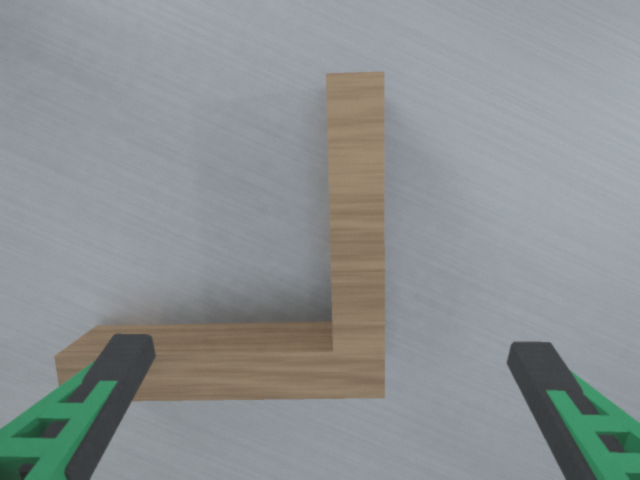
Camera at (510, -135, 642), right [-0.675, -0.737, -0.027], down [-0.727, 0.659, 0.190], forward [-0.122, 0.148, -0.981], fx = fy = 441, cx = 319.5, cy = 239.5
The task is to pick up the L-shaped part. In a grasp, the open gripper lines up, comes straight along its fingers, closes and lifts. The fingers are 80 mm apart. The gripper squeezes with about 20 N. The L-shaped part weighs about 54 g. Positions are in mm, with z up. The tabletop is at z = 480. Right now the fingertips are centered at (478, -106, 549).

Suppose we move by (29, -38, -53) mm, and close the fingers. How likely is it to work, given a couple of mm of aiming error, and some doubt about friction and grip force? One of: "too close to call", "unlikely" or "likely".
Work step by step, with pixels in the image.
Open fingertips: (235, 139) and (482, 141)
Their height above the table: 15 mm
Way in: clear.
The fingers overlap it by 12 mm from their tips.
Width at the pads: 16 mm
Once gripped, the pads press on it head-on.
Weight: about 54 g
Center of mass: (281, 297)
The pads can hold that.
Answer: likely

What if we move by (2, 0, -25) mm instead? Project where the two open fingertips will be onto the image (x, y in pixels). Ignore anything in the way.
(184, 302) and (467, 306)

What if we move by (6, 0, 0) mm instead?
(136, 327) and (491, 334)

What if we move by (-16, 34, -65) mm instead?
(190, 358) and (396, 362)

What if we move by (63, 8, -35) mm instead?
(29, 161) and (301, 163)

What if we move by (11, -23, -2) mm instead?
(191, 241) and (556, 246)

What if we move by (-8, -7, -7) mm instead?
(211, 338) and (541, 345)
